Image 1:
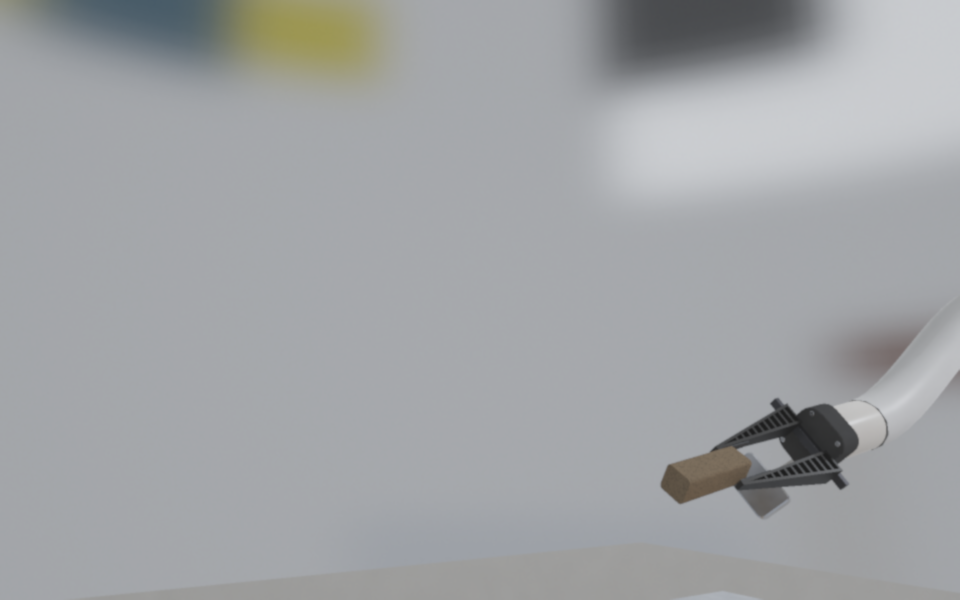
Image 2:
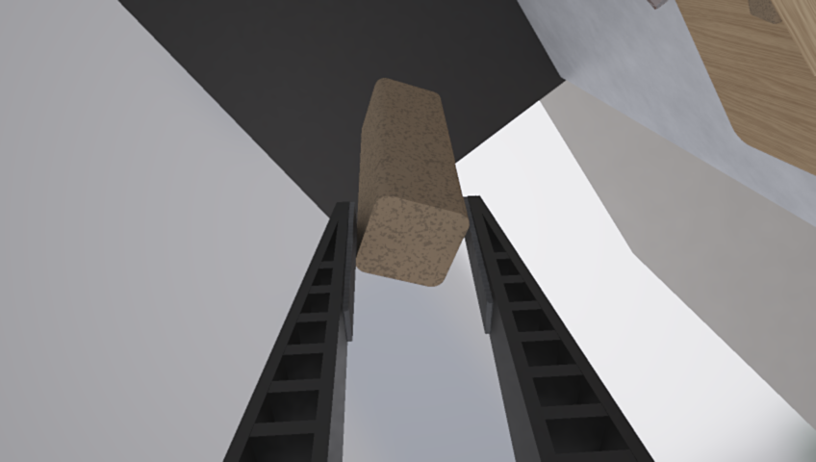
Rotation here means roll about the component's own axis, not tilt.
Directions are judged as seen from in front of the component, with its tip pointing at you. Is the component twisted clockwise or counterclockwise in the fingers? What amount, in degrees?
20° counterclockwise
